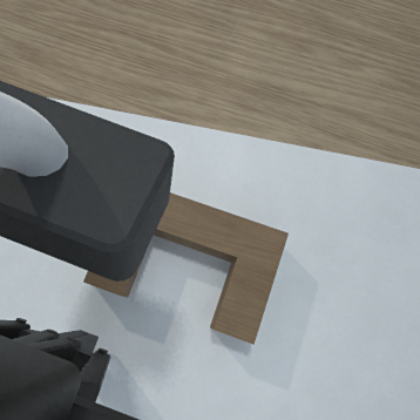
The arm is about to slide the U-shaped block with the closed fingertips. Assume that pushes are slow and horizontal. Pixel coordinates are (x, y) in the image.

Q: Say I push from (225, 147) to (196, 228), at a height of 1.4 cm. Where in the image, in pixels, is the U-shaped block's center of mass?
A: (190, 250)

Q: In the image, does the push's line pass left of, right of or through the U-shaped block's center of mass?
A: Through it

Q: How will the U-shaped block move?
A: It slides along with almost no turn.
